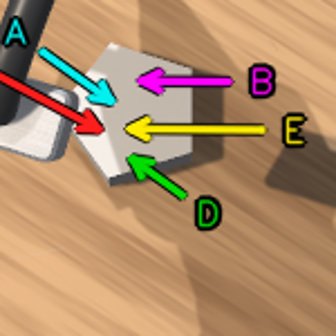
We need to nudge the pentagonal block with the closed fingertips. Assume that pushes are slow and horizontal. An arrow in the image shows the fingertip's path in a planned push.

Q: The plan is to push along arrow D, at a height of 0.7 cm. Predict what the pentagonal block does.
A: It slides, and turns clockwise by about 20° (seen from above).
